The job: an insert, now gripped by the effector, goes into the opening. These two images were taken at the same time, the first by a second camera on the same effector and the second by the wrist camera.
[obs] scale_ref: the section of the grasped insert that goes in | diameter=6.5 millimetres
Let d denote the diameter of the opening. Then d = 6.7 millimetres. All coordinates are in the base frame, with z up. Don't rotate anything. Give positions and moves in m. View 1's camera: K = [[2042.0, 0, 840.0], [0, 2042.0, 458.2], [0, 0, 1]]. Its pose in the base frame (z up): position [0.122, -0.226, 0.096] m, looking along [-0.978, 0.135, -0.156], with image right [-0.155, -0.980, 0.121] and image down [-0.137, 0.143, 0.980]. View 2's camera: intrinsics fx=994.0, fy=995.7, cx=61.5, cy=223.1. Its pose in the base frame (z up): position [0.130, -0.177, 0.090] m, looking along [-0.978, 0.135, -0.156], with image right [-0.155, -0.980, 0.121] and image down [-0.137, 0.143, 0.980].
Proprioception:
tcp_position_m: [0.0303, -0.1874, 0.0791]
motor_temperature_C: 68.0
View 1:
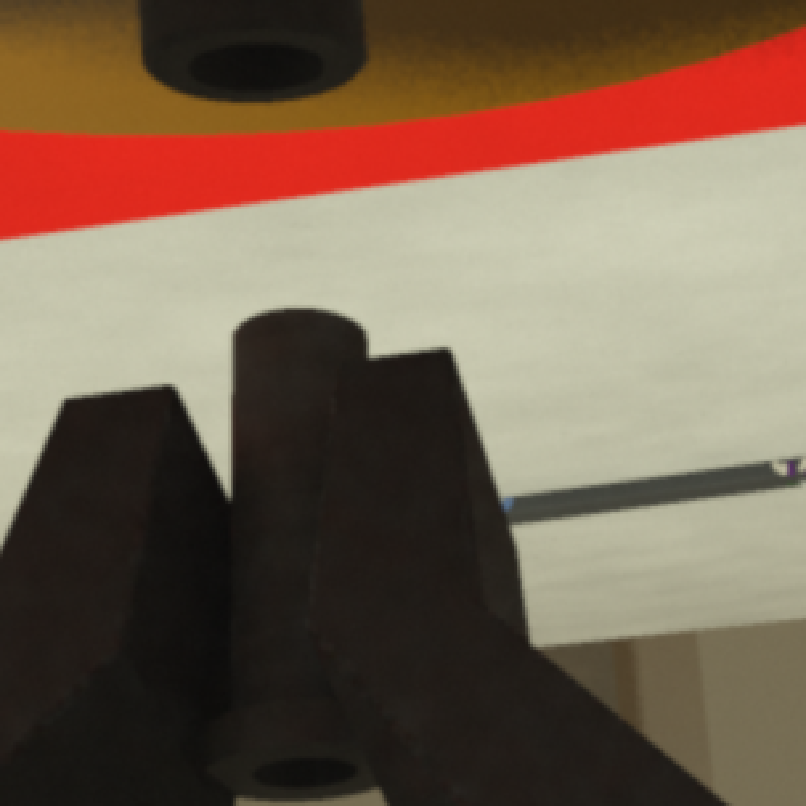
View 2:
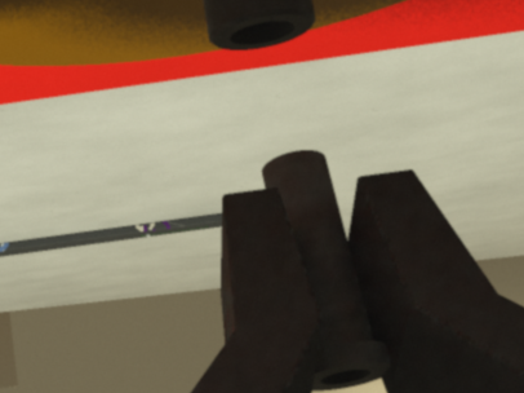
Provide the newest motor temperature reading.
68.0 C

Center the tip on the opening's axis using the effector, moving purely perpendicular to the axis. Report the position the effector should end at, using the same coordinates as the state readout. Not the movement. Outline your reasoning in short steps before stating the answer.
Now at [0.0303, -0.1874, 0.0791]
Move by [0.0002, 0.0010, 0.0000]
x: 0.0303 + 0.0002 = 0.0305
y: -0.1874 + 0.0010 = -0.1864
z: 0.0791 + 0.0000 = 0.0791
Answer: [0.0305, -0.1864, 0.0791]
